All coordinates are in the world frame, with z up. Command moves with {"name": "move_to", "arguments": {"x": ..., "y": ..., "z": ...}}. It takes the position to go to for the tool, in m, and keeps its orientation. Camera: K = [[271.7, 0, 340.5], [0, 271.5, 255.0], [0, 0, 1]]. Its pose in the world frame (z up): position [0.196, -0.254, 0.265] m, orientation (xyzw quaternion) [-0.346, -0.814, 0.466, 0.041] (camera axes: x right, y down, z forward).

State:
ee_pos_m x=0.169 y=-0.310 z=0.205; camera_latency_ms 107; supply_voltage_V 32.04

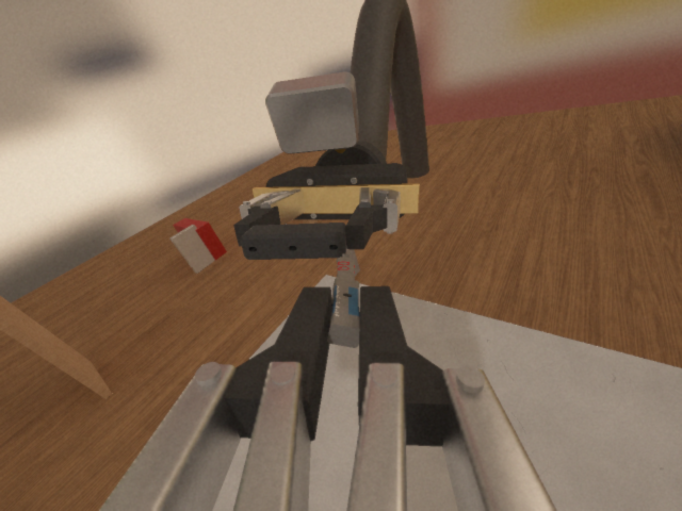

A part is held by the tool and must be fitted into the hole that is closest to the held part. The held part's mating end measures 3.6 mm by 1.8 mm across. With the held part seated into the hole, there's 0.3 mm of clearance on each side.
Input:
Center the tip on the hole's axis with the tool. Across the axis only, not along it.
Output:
{"name": "move_to", "arguments": {"x": 0.174, "y": -0.314, "z": 0.206}}

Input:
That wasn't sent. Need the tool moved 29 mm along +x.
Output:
{"name": "move_to", "arguments": {"x": 0.198, "y": -0.310, "z": 0.205}}
